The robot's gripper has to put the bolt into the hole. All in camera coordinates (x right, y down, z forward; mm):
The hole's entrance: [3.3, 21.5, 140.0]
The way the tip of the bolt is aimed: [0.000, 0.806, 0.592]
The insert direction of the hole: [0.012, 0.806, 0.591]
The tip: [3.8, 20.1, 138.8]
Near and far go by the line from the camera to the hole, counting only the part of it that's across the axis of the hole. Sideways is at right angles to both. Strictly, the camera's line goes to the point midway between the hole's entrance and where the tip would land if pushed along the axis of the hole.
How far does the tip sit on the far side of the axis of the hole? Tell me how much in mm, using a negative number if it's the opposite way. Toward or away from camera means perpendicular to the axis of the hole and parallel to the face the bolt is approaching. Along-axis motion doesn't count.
-0.1
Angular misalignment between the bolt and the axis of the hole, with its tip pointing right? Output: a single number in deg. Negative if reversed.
-1
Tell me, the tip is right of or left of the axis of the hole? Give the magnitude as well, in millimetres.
Right, 0.5 mm
